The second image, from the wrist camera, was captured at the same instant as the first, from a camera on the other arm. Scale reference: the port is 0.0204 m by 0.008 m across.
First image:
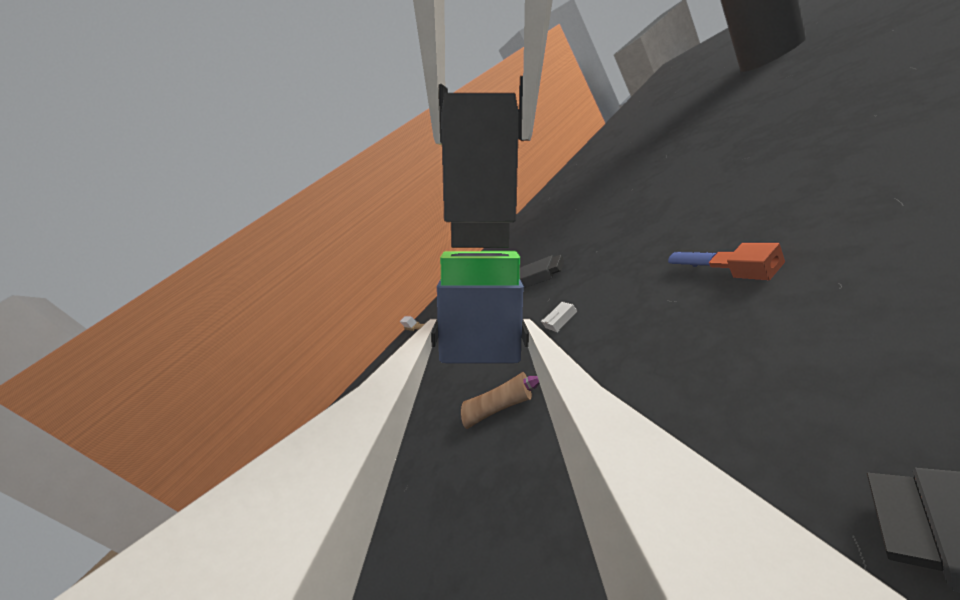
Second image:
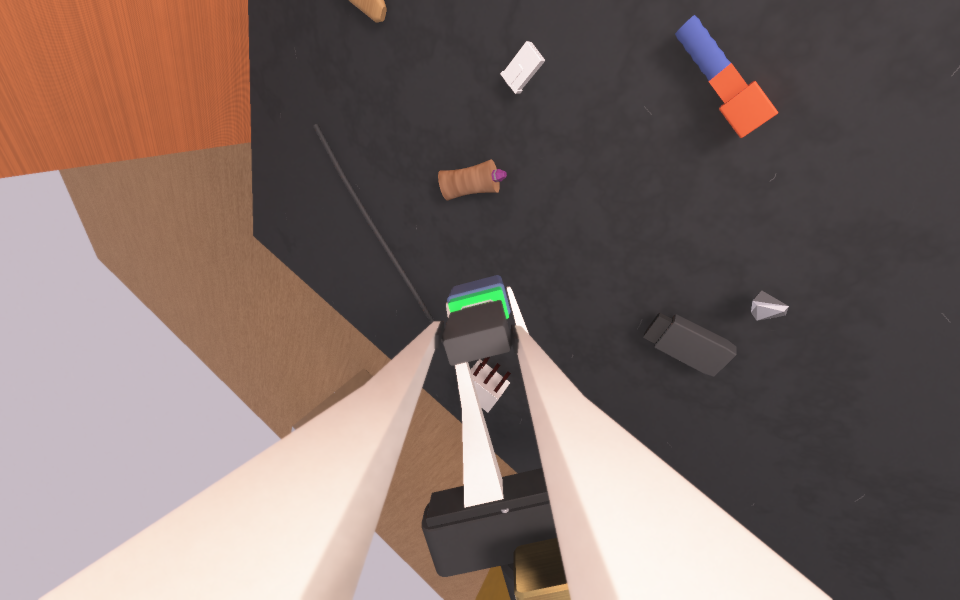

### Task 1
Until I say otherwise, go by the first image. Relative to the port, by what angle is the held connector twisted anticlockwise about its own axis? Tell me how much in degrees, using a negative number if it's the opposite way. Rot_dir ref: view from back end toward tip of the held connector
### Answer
0.0

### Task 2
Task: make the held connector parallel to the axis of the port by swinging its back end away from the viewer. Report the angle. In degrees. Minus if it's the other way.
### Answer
0.0

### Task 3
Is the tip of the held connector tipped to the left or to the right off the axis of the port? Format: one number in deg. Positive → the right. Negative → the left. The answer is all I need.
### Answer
0.1

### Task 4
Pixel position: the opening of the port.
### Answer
[479, 254]

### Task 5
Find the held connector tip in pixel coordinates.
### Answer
[480, 246]

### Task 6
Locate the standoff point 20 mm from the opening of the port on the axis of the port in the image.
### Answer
[479, 196]

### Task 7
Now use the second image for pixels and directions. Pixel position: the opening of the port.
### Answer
[478, 310]

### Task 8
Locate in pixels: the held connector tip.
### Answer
[478, 312]

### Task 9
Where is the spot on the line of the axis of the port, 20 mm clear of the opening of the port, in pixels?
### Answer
[478, 322]

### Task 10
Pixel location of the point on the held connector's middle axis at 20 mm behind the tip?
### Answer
[477, 323]

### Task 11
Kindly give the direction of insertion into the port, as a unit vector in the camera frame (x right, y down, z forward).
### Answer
[0.01, -0.22, 0.98]

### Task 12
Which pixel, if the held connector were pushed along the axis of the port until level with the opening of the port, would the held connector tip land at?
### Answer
[478, 310]

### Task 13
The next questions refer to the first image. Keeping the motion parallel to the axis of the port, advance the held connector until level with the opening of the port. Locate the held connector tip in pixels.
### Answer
[480, 254]
